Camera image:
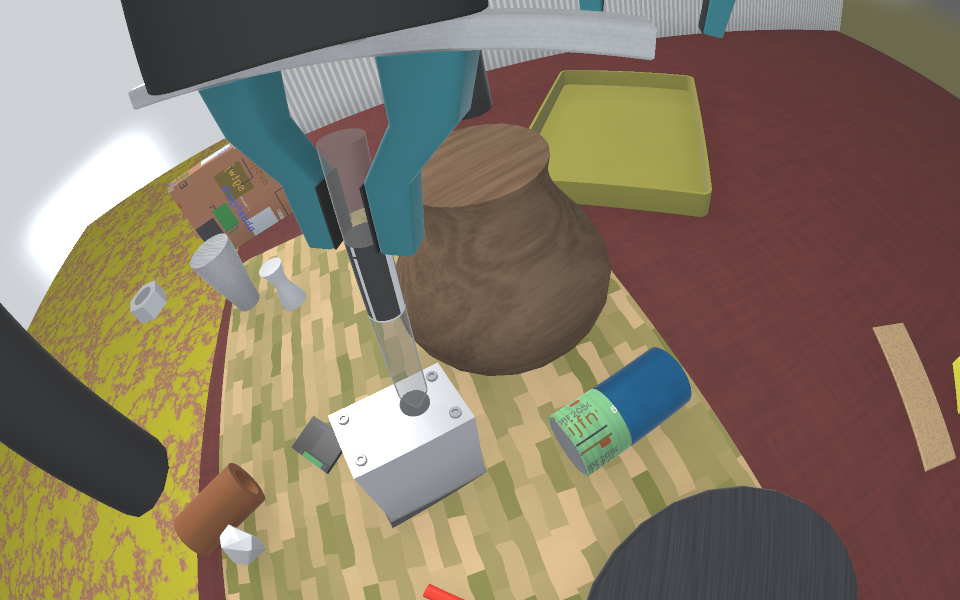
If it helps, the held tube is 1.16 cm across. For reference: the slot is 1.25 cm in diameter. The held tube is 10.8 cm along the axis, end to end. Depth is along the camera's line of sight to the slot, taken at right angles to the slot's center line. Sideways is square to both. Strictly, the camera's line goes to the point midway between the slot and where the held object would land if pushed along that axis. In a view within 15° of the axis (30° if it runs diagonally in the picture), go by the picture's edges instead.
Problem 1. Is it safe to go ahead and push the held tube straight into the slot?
Not yet. Move the held tube 0.8 mm left and 2.0 mm away from the camera. Then guide it straight in.
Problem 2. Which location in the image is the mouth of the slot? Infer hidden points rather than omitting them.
(414, 403)
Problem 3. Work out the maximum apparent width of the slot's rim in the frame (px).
31 px
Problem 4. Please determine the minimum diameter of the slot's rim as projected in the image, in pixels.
26 px
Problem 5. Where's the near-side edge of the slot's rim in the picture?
(419, 415)
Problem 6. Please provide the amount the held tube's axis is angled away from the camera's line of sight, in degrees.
34 degrees
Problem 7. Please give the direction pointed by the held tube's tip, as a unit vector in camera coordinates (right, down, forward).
[0.06, 0.72, 0.70]
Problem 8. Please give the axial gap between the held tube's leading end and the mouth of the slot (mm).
1.3 mm
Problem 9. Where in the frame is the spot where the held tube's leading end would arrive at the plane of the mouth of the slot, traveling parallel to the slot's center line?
(417, 406)
